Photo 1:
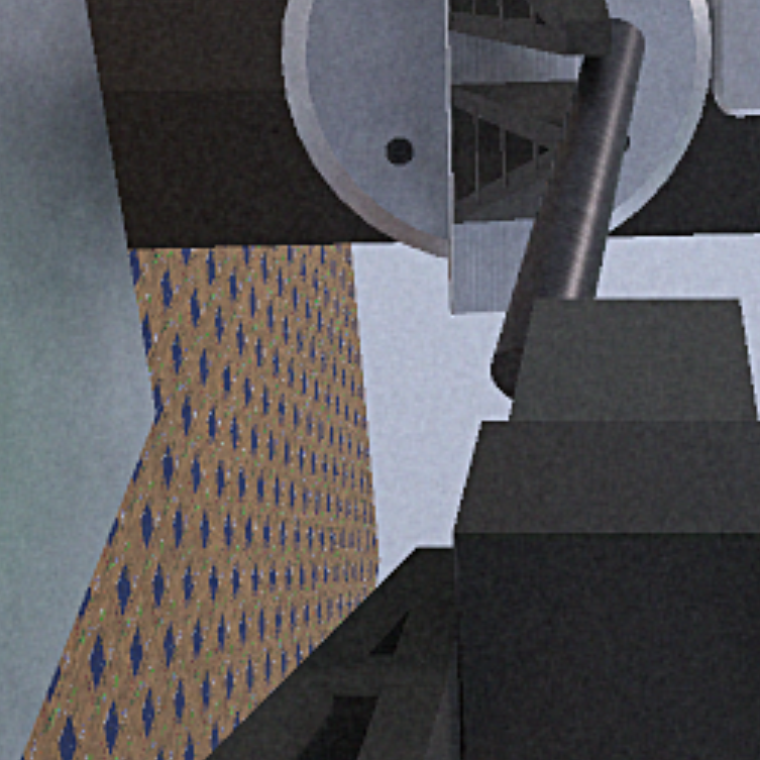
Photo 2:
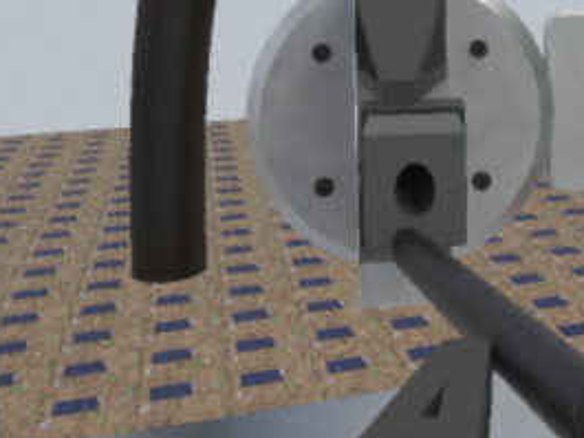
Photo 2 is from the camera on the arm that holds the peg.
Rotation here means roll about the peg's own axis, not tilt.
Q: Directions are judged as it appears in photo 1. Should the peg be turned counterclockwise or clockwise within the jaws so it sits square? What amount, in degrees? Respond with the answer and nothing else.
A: counterclockwise, 28°

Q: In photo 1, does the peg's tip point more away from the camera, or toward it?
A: toward
